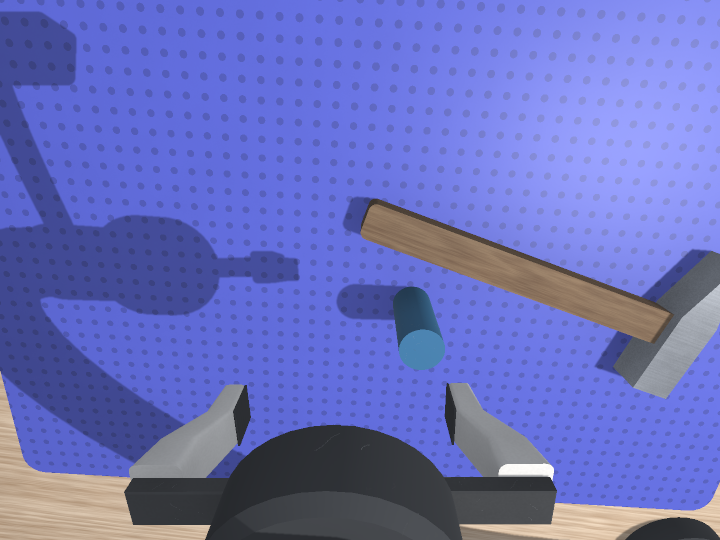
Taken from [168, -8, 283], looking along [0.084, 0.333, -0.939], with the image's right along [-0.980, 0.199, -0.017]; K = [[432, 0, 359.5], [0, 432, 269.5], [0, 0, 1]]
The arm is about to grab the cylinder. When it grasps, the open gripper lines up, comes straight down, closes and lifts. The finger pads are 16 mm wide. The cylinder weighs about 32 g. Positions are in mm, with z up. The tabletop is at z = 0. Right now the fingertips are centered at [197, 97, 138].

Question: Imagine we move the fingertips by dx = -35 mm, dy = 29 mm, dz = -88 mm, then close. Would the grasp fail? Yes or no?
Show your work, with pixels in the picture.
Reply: Open fingertips: [354, 341] and [484, 339]
Their height above the table: 50 mm
Way in: clear.
The fingers overlap it by 14 mm from their tips.
Width at the pads: 26 mm
Once gripped, the pads press on it head-on.
Weight: about 32 g
Center of mass: [416, 324], 2 mm horizontally from the middle of where it's gripped
The pads can hold that.
Answer: No

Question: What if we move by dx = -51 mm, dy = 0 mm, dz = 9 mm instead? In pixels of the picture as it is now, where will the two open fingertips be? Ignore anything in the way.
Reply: [373, 395] and [587, 393]

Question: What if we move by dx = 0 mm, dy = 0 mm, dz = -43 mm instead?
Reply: [271, 347] and [430, 345]
